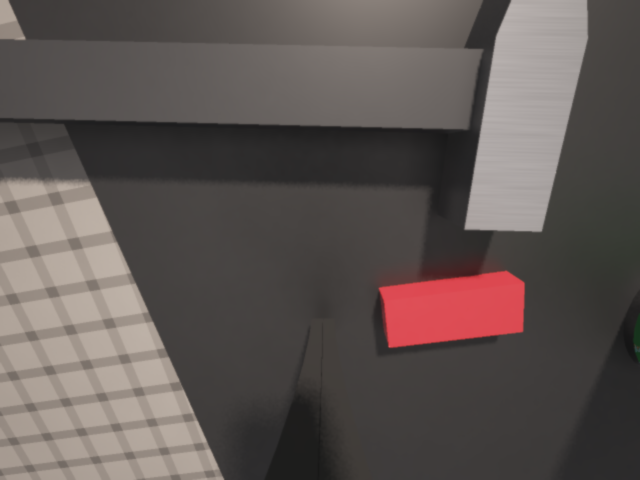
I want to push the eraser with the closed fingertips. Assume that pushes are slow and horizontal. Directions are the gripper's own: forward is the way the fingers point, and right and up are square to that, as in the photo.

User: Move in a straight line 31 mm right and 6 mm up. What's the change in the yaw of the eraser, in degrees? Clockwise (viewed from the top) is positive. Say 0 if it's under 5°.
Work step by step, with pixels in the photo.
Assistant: The push goes from [323, 332] to [391, 319].
In the photo, it goes mostly right.
The center of mass is at [448, 309].
The push's line passes through the center of mass.
Pushing right, through the center of mass, slides it with almost no turn.
Answer: 0
